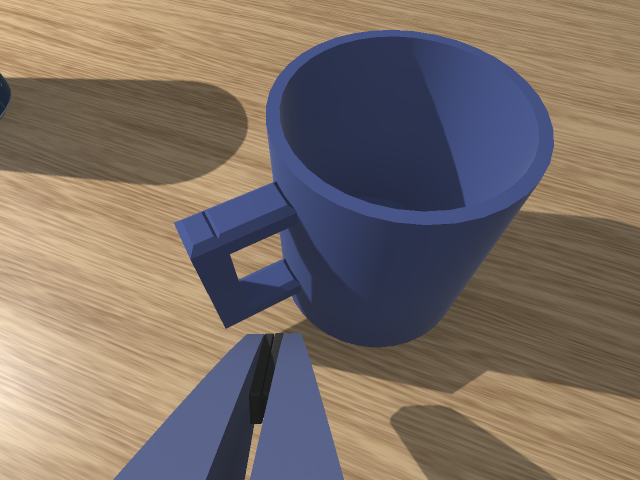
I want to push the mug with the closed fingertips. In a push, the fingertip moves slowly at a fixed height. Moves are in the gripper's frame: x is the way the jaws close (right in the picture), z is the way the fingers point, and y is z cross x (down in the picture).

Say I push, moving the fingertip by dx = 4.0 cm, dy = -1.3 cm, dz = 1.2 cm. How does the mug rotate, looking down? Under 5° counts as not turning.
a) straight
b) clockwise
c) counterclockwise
c

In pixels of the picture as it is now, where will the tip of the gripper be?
[412, 283]

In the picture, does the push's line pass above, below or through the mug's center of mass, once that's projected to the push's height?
Below it
